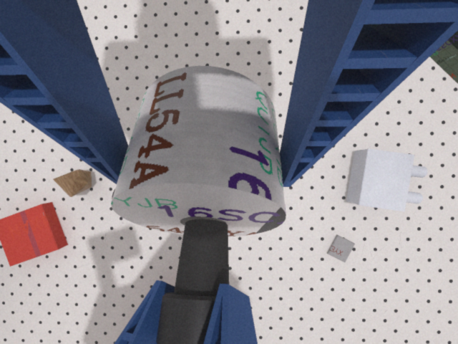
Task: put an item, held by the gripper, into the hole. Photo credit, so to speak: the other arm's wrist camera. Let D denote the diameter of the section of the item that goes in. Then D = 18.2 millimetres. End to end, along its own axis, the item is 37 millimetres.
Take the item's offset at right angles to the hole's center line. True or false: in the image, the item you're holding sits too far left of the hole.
False
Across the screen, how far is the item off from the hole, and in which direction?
1.2 mm to the right
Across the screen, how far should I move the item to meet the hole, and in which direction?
1.2 mm to the left
